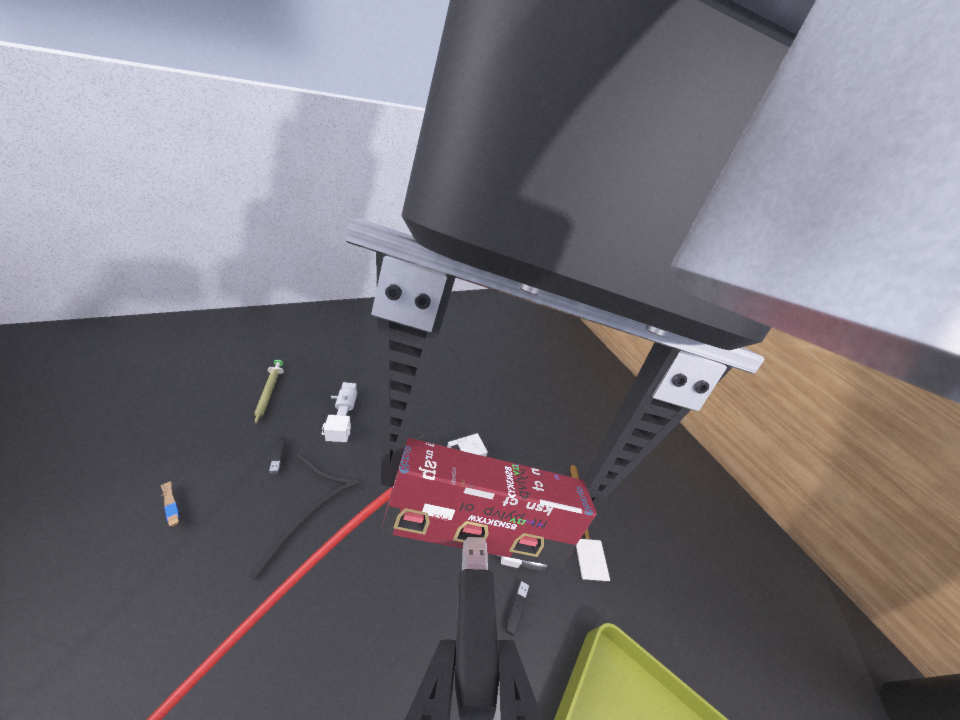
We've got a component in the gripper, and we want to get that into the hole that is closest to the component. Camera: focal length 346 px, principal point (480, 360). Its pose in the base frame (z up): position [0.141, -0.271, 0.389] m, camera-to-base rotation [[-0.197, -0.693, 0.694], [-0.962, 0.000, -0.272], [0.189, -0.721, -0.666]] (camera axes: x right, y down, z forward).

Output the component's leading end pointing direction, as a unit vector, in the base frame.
[0.93, -0.22, -0.30]
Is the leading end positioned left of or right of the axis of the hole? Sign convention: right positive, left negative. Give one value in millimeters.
+0.8
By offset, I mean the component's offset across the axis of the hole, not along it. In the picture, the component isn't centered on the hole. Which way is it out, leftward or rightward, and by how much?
Rightward, 0.8 mm
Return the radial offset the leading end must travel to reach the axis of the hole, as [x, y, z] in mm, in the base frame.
[1.3, 1.2, 3.3]
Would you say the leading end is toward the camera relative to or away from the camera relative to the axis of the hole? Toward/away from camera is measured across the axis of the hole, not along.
Away
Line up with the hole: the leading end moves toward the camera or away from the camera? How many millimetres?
Toward, 3.6 mm
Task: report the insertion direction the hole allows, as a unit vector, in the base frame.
[0.93, -0.22, -0.30]
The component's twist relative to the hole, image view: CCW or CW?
CCW
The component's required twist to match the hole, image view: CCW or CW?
CW
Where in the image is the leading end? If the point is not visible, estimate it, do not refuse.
(474, 544)
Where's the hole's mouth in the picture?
(472, 533)
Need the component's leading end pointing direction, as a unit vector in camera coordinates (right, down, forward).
[-0.03, -0.43, 0.90]
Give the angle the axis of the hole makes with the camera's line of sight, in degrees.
52°
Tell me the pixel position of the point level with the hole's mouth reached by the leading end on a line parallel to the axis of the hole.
(474, 540)
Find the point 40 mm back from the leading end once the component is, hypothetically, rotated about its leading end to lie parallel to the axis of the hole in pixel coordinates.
(477, 696)
